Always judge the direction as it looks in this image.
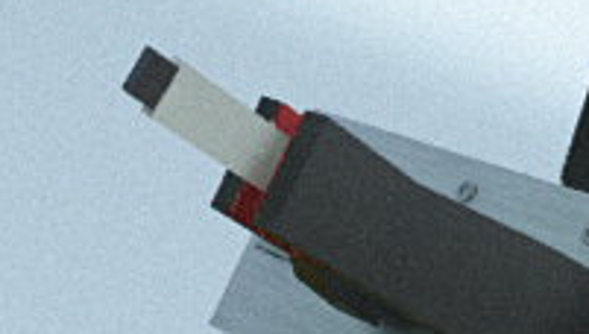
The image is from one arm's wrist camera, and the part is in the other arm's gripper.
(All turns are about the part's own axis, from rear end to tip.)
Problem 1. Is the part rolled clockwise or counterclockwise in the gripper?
clockwise
